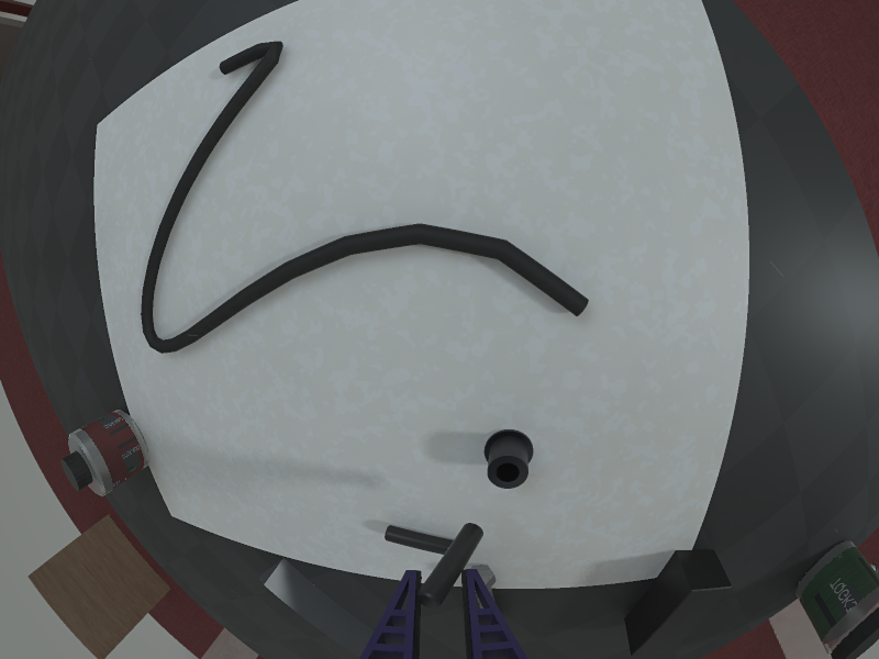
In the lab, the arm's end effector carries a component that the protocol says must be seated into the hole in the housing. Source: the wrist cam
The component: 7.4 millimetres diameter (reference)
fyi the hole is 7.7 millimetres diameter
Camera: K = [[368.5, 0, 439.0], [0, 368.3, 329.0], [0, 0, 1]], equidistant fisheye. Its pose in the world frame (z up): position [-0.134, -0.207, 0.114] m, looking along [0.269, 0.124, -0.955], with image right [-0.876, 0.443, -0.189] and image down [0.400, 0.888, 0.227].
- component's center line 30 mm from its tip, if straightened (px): (460, 601)
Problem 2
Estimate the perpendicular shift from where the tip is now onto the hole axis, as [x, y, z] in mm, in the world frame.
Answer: [-16.5, -12.4, 0.0]
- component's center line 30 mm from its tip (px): (431, 594)
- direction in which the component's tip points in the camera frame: [0.45, -0.22, 0.87]
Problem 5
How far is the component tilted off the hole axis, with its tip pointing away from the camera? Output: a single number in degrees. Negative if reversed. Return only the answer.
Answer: -1
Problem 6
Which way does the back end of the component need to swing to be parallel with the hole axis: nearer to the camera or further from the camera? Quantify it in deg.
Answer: nearer, 1°
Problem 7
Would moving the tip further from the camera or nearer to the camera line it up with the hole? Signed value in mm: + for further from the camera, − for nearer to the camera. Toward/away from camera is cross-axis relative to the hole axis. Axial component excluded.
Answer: -19
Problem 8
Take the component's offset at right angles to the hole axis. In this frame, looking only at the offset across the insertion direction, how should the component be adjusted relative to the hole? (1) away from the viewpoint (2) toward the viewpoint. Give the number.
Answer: 2
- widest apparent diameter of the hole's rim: 24 px
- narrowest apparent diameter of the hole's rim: 19 px
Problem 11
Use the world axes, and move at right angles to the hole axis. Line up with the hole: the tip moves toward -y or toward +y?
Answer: -y
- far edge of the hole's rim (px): (506, 481)
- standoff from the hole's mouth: 9 mm
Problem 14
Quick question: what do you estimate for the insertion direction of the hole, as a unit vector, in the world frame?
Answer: [0.00, 0.00, -1.00]
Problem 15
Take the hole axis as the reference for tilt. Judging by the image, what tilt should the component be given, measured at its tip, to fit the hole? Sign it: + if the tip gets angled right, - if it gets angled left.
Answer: -16°
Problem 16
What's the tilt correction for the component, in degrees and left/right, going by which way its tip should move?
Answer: 16° left
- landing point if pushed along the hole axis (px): (476, 512)
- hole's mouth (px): (507, 472)
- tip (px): (473, 529)
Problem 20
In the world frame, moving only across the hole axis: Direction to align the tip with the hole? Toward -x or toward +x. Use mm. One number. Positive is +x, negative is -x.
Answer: -16
